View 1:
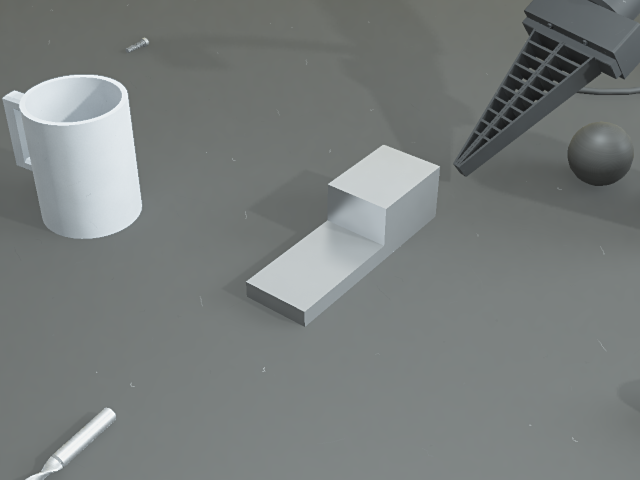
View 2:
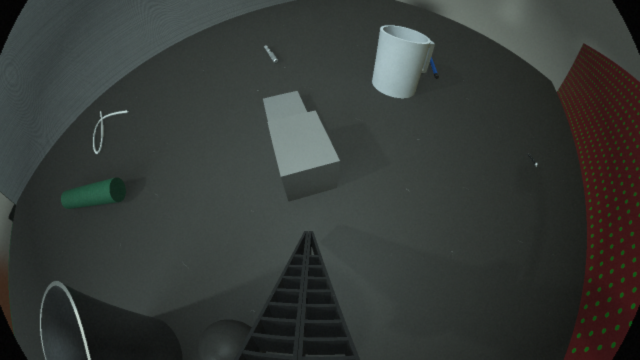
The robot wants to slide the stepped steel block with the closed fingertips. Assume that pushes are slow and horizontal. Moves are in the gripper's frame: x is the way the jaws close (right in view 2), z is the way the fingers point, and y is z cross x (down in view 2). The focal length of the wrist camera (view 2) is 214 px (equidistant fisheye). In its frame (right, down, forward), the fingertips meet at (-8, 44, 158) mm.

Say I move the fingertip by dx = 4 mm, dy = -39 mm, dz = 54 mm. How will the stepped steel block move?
It slides, and turns counterclockwise by about 5° (seen from above).
